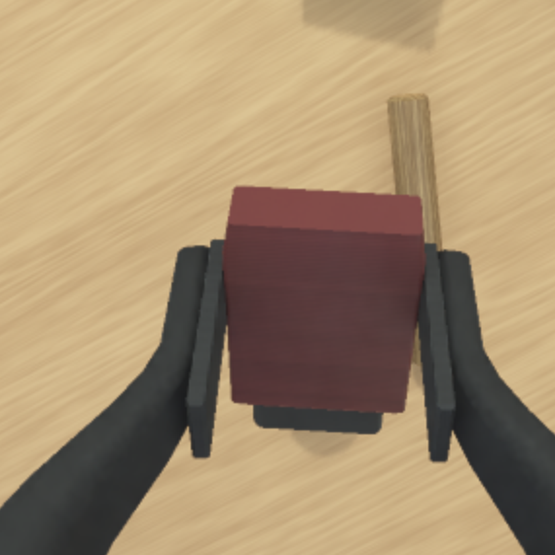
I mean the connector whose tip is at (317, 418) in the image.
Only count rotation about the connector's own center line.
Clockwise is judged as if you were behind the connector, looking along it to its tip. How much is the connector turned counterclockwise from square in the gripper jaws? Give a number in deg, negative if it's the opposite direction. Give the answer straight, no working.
-2
